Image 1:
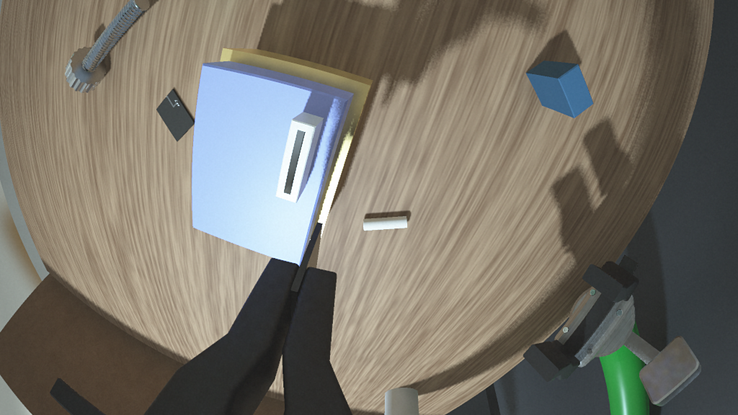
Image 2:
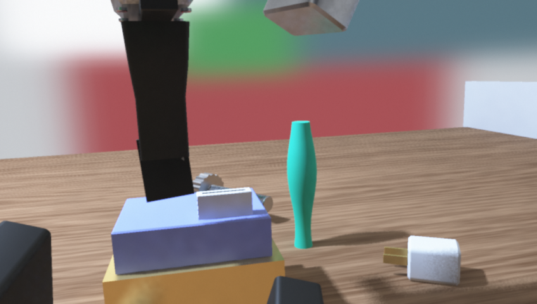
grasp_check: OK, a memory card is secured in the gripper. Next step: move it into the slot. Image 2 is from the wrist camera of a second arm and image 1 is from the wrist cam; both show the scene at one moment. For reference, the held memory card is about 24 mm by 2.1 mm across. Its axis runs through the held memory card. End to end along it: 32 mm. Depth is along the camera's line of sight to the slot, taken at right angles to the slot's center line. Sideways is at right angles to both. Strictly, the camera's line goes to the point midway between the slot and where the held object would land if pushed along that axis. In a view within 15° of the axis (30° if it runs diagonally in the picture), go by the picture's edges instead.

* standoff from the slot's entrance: 3.7 mm
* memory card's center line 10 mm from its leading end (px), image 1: x=310, y=264
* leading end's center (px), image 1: x=316, y=246
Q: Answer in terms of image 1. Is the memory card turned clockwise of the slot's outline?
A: No.
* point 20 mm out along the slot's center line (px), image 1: x=273, y=189
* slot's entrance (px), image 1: x=293, y=163
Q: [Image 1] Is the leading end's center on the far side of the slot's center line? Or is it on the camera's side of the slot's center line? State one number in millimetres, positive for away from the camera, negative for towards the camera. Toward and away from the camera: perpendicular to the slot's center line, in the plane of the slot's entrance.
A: 25.4
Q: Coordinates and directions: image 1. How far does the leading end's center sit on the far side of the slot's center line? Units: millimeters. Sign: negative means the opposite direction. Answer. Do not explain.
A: 25.4
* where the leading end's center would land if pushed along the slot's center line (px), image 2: x=171, y=204
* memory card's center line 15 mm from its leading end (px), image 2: x=166, y=169
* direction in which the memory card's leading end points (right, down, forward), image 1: [0.10, -0.53, 0.84]
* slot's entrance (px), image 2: x=224, y=191
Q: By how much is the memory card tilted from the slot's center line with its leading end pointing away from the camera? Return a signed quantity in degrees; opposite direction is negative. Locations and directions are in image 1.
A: -5
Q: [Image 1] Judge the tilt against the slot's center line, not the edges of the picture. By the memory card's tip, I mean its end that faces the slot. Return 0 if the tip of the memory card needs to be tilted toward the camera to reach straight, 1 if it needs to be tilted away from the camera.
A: 1
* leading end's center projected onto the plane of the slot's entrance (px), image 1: x=318, y=240
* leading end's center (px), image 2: x=170, y=197
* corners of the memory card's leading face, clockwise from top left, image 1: x=317, y=221, x=323, y=222, x=316, y=267, x=311, y=266
